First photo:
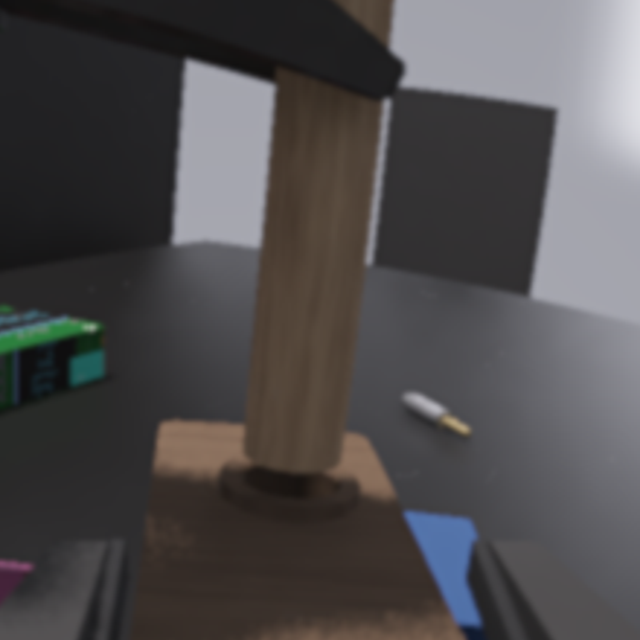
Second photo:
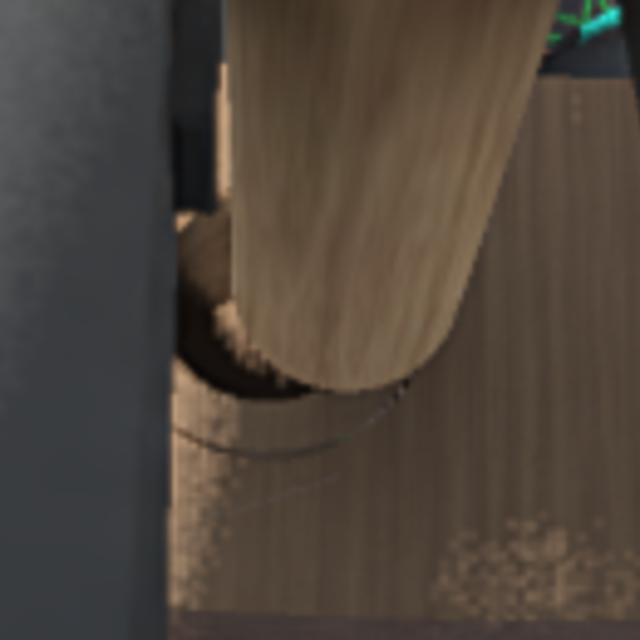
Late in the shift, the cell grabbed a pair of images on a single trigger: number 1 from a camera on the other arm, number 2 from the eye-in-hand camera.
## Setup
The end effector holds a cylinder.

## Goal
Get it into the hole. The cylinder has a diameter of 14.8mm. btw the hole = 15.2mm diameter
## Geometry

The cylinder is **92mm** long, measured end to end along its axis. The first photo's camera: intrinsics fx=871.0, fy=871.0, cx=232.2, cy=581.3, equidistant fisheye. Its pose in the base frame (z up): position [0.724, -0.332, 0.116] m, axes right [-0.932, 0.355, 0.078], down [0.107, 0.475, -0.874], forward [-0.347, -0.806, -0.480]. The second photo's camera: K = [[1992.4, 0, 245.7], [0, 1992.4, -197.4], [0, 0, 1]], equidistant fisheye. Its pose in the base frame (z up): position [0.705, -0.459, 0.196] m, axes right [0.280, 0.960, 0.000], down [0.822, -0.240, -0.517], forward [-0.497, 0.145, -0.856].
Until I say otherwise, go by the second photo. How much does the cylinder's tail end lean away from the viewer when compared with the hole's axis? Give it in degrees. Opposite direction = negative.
0.0

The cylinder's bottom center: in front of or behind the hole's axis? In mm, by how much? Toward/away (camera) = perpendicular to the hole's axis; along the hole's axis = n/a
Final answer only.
In front, 1 mm
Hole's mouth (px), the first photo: (290, 477)
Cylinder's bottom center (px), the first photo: (291, 454)
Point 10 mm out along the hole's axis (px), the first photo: (296, 417)
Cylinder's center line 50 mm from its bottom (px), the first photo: (327, 113)
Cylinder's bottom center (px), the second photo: (346, 280)
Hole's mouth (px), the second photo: (267, 292)
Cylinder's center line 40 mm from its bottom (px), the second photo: (385, 22)
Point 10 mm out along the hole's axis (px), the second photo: (269, 245)
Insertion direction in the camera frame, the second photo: [0.00, 0.52, 0.86]
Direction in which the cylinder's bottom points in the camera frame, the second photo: [0.00, 0.52, 0.86]
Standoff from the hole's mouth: 6 mm
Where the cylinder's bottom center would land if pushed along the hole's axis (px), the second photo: (342, 306)
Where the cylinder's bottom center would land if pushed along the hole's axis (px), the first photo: (287, 489)
